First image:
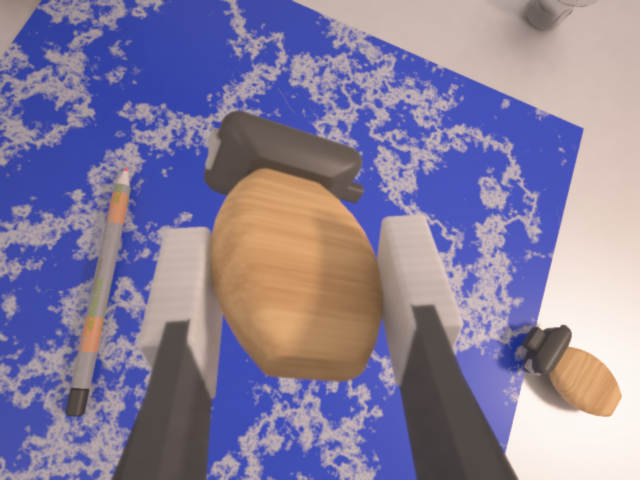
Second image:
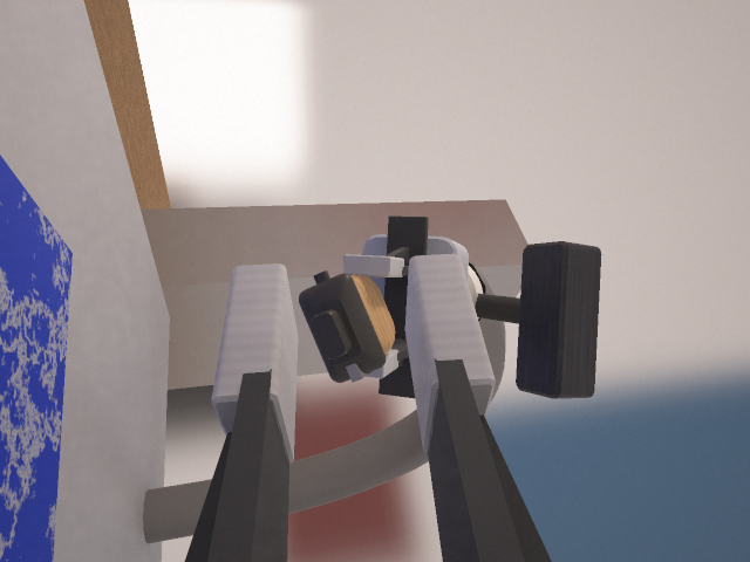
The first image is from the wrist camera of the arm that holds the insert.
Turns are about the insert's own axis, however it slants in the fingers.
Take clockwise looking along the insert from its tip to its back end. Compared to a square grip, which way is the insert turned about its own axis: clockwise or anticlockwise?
anticlockwise

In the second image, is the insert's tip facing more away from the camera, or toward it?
toward

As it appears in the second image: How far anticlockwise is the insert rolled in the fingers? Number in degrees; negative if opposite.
26.0

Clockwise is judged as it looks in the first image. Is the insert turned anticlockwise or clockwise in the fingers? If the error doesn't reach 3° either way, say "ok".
clockwise

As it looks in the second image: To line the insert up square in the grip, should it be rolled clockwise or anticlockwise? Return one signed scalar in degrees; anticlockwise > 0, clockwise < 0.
-26.0
